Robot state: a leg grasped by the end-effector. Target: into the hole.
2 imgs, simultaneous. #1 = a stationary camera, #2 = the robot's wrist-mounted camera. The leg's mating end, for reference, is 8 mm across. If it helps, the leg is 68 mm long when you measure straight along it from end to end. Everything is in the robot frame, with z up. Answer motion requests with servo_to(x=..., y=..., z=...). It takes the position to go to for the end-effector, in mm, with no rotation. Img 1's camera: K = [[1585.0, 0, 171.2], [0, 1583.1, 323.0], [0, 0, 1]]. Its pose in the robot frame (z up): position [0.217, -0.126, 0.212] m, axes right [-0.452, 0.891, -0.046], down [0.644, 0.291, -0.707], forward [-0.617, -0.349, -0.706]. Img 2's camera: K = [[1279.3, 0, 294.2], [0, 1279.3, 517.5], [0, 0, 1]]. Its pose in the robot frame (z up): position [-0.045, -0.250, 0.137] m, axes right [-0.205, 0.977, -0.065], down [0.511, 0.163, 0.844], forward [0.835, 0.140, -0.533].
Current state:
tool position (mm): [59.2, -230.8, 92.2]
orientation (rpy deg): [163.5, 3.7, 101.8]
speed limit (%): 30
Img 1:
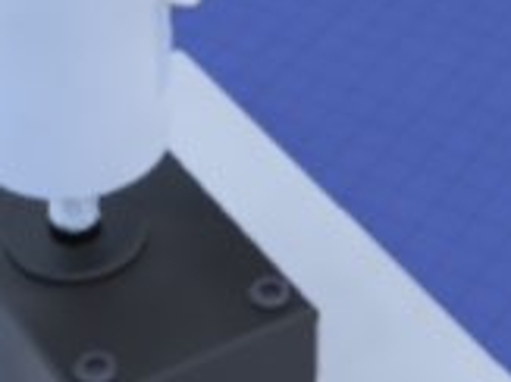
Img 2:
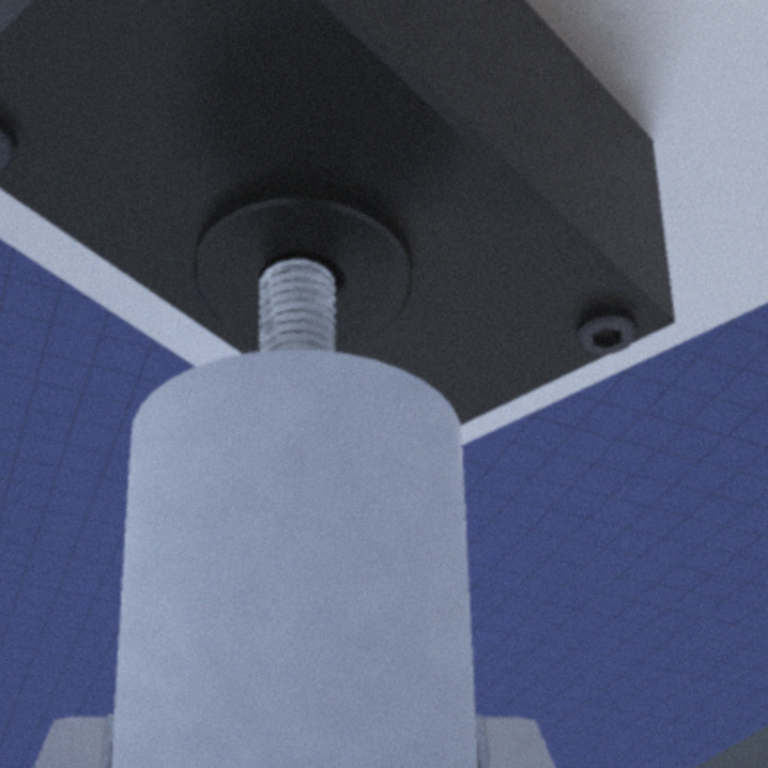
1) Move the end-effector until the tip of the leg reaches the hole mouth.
servo_to(x=60.7, y=-230.0, z=90.8)

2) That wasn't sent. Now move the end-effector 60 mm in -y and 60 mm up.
servo_to(x=59.2, y=-290.8, z=152.2)
